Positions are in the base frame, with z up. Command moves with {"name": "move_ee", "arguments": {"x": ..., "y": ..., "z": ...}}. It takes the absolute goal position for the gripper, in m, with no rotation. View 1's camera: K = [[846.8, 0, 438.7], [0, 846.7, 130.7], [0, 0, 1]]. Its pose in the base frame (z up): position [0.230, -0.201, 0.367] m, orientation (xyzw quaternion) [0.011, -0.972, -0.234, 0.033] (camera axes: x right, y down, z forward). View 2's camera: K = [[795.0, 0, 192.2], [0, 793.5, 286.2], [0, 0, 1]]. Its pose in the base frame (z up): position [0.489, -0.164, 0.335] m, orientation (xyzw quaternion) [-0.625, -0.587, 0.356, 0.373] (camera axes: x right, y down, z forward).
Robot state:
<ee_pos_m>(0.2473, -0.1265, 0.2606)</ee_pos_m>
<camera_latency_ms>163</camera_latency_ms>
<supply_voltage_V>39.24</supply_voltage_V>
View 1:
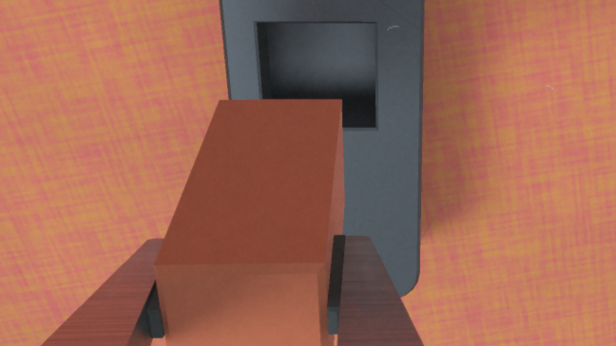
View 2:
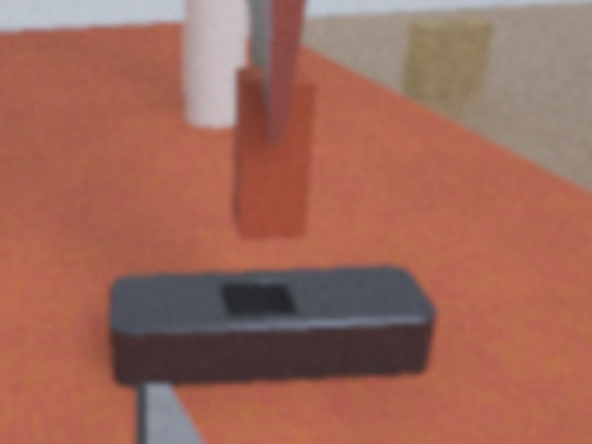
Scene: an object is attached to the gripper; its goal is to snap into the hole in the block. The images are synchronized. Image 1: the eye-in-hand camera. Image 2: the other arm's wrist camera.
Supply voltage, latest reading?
39.24 V
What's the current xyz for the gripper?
(0.2473, -0.1265, 0.2606)
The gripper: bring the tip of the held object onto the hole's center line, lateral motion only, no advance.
{"name": "move_ee", "arguments": {"x": 0.2431, "y": -0.1282, "z": 0.2606}}
